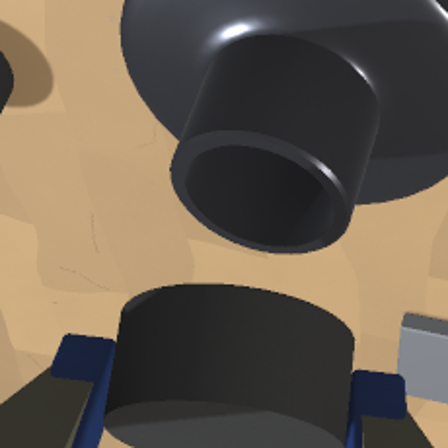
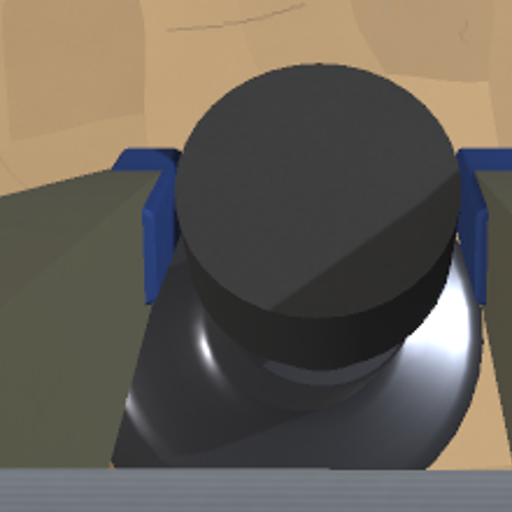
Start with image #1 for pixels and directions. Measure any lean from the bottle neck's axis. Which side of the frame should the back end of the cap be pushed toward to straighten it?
Left
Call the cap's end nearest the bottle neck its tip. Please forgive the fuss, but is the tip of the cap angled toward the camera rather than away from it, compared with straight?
Yes
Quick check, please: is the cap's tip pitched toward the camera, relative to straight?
Yes
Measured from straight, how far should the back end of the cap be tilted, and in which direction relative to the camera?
9°, toward the camera
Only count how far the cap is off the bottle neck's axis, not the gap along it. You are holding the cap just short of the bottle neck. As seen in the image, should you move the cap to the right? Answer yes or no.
No
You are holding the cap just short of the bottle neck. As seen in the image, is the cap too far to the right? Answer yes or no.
Yes
